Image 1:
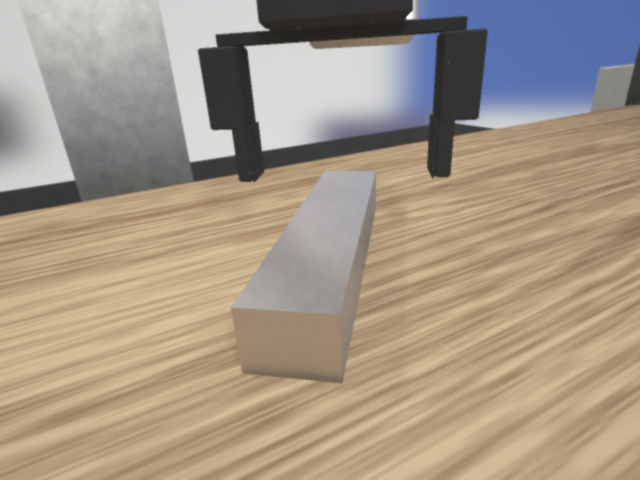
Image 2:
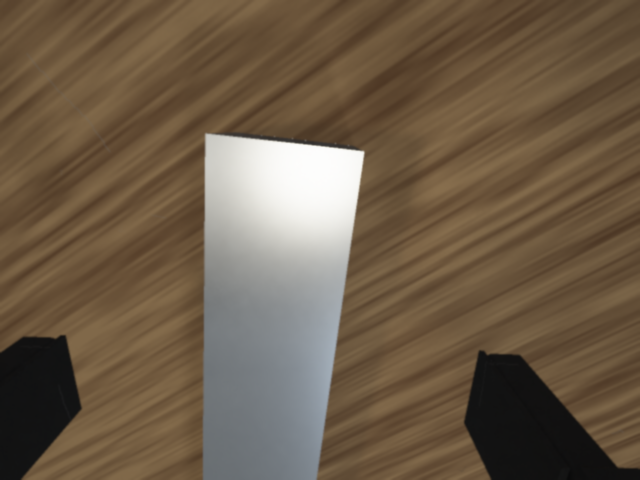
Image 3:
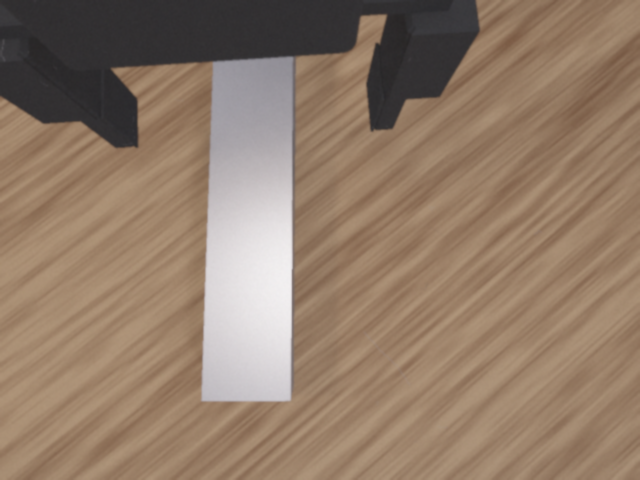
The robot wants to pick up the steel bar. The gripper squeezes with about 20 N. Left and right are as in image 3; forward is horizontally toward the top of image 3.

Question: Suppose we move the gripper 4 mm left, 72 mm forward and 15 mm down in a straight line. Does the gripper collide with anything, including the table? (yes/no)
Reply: no
